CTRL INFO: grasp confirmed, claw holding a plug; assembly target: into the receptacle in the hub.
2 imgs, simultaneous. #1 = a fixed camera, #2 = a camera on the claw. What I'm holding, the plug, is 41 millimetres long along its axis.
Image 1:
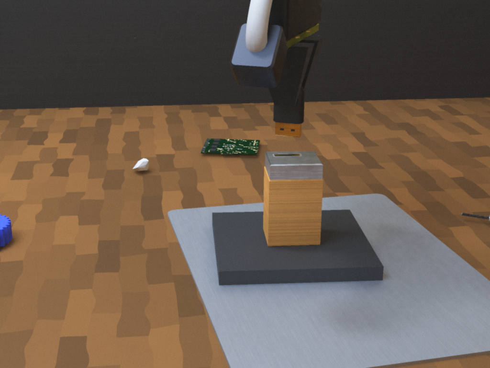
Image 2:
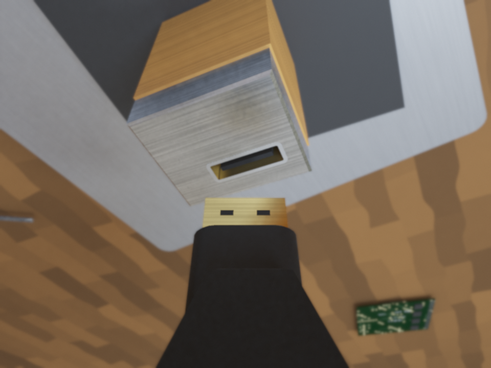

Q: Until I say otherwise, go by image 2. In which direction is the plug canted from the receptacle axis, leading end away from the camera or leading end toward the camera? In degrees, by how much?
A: 0°
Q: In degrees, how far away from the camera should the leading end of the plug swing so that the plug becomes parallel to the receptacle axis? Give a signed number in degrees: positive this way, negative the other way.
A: 0
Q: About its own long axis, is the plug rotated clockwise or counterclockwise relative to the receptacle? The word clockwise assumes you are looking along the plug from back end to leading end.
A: clockwise
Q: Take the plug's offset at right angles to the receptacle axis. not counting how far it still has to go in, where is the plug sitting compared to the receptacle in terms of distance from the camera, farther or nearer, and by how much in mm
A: nearer, 0.8 mm
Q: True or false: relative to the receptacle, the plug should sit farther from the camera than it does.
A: True
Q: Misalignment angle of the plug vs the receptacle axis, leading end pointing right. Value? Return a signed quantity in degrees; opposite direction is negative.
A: 0
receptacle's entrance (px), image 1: (287,155)
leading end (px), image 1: (288,135)
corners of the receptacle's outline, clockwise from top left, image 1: (273,154), (299,153), (300,156), (274,156)
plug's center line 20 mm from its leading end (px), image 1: (288,110)
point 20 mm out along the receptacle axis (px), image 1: (287,130)
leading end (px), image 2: (245,203)
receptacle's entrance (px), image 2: (246,163)
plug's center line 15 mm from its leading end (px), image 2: (245,252)
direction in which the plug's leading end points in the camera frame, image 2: [0.00, -0.70, 0.71]
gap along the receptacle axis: 16.5 mm
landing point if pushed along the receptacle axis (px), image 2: (245,161)
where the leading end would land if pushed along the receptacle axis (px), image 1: (287,155)
